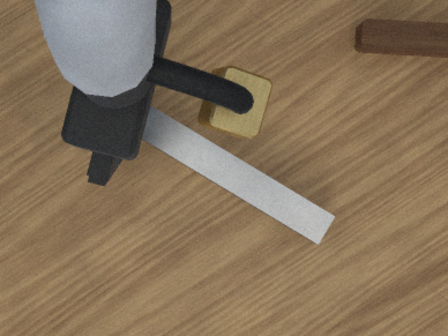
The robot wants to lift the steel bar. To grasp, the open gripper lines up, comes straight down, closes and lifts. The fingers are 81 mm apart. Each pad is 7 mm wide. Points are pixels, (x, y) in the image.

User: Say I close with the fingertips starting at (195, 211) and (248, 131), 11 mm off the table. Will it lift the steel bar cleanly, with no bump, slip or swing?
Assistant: Yes.
